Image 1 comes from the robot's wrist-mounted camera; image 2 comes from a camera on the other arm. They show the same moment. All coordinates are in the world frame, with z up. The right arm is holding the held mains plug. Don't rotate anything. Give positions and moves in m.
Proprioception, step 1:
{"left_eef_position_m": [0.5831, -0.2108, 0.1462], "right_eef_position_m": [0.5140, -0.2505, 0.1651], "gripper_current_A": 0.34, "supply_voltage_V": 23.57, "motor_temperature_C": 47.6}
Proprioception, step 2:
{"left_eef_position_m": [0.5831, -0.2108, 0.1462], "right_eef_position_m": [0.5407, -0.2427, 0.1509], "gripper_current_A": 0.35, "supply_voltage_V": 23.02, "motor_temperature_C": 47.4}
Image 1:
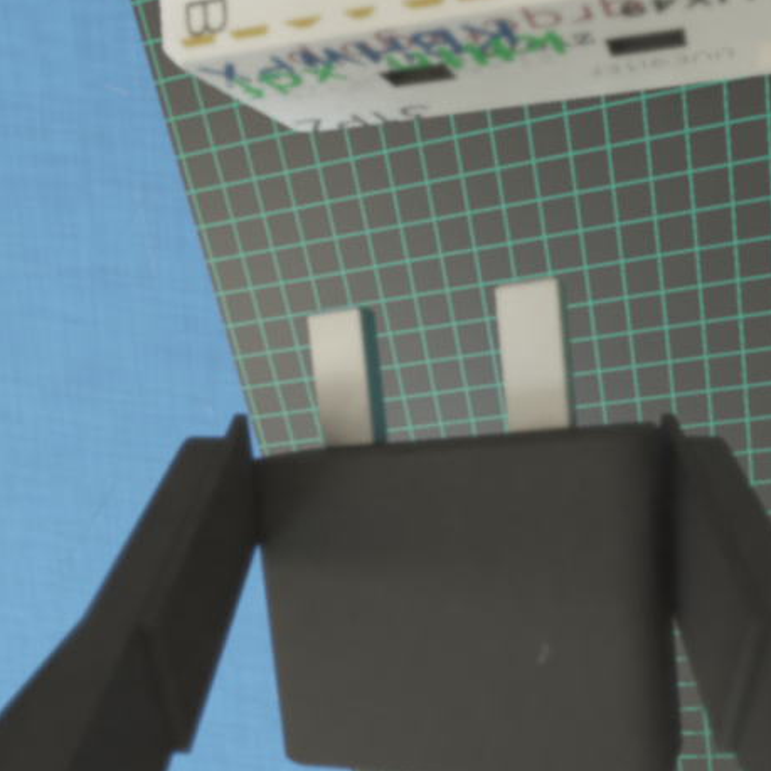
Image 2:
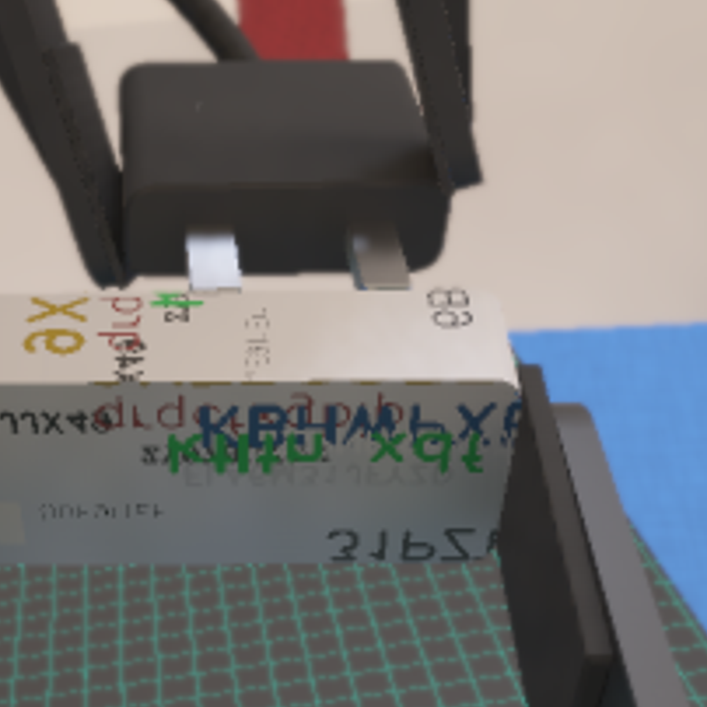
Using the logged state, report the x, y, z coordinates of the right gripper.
[0.5407, -0.2427, 0.1509]
